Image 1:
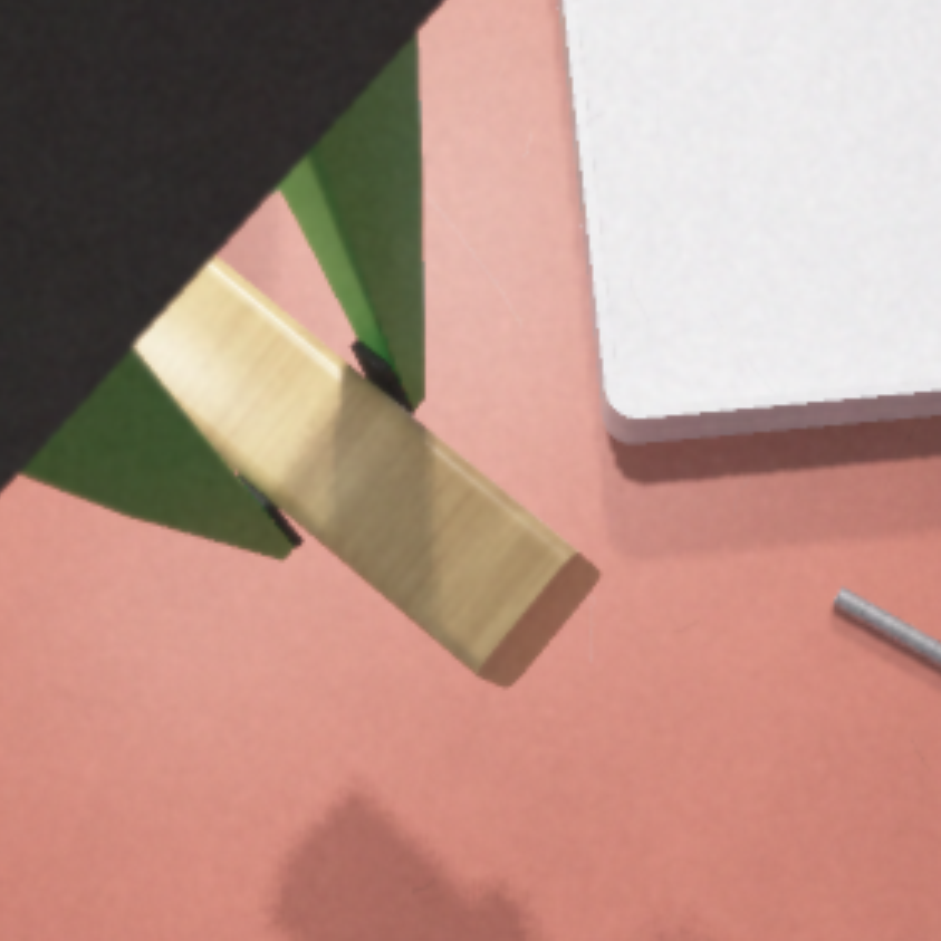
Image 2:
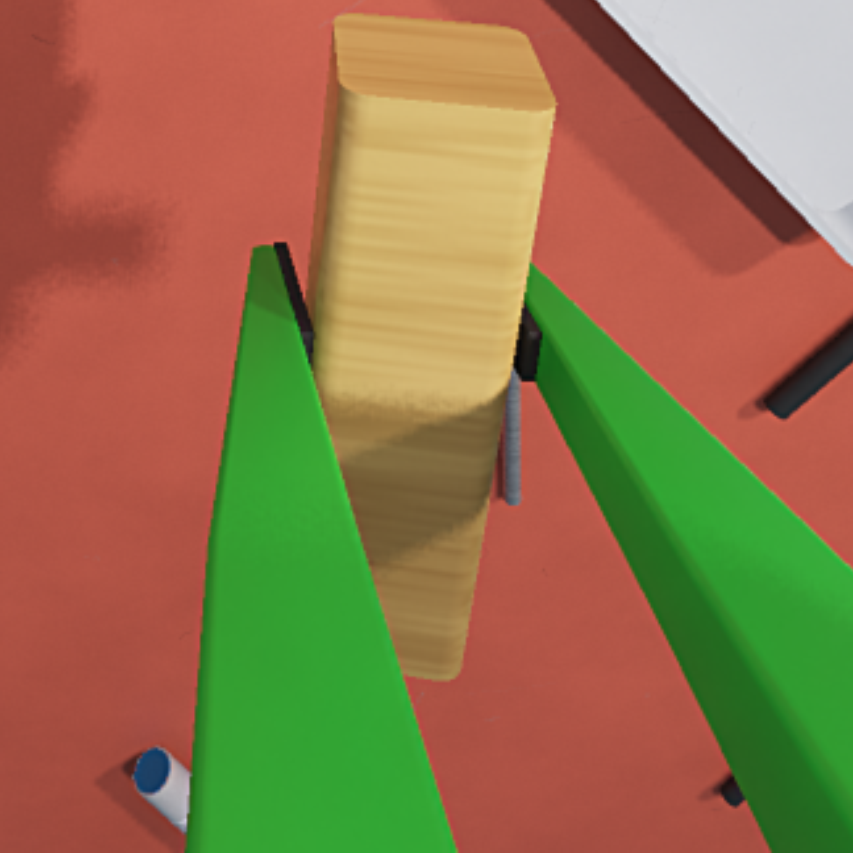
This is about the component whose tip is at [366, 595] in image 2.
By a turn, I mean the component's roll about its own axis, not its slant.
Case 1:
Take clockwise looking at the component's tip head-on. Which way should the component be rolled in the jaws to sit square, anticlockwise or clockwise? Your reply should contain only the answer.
Clockwise
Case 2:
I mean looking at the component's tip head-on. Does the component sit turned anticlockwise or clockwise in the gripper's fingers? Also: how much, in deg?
Anticlockwise, 10°
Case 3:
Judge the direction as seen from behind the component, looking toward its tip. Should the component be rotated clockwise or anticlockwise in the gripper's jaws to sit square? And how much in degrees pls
Anticlockwise, 10°
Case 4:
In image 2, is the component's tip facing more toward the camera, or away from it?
Away
